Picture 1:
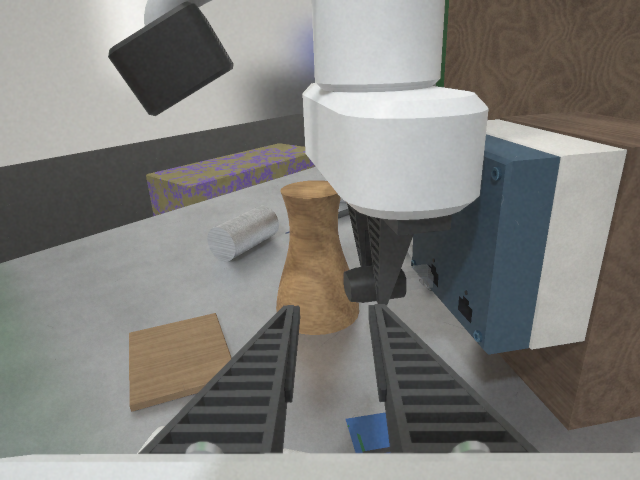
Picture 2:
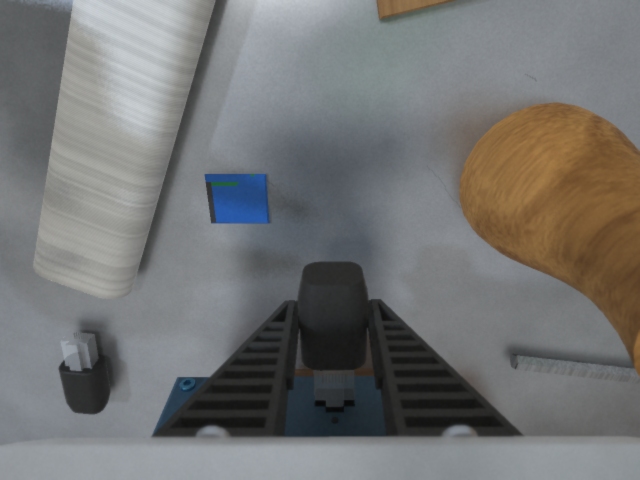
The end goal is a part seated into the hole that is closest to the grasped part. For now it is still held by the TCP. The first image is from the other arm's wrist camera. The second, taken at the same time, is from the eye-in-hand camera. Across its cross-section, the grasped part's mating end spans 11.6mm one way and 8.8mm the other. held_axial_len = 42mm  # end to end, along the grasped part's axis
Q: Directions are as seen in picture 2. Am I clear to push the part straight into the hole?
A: Yes. It's lined up and straight, so push it straight in.

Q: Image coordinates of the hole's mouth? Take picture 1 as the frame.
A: [433, 275]

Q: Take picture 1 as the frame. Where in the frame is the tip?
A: [428, 275]

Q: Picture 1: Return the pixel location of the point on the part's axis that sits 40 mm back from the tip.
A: [351, 285]

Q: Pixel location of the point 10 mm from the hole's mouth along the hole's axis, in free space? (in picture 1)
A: [414, 278]

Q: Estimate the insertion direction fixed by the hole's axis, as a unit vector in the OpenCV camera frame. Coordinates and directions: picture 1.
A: [0.98, -0.11, 0.16]

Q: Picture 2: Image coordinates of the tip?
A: [334, 392]

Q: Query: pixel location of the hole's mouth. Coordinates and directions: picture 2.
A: [334, 397]

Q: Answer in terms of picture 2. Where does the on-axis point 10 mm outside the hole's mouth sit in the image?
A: [334, 372]

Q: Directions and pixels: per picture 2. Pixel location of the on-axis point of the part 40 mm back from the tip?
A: [332, 279]

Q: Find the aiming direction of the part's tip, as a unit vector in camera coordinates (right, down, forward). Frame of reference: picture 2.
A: [0.03, 0.89, 0.45]

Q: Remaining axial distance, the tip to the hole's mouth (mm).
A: 2.3 mm

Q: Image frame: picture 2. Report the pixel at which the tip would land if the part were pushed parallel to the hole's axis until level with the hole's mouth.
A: [334, 397]

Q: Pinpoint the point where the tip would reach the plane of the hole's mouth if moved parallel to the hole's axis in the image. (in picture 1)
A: [433, 275]
